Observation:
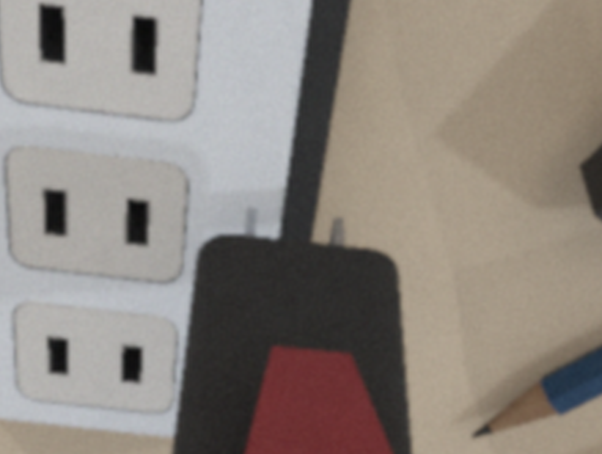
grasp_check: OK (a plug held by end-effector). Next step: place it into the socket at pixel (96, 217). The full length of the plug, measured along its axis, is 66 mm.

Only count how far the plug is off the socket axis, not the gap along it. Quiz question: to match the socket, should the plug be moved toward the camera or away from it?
Away from it

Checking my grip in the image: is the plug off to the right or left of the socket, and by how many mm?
Right, 29.5 mm

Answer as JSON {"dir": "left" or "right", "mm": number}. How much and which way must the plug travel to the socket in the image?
{"dir": "left", "mm": 29.5}

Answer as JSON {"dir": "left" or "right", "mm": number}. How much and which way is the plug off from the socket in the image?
{"dir": "right", "mm": 29.5}

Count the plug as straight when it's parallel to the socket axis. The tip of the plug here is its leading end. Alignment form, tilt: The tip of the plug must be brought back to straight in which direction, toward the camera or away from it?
The tip must be brought back 2° away from the camera.

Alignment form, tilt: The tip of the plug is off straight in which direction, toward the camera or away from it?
The tip is off straight by 2° toward the camera.

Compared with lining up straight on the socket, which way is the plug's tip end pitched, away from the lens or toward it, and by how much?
Toward the lens, 2°
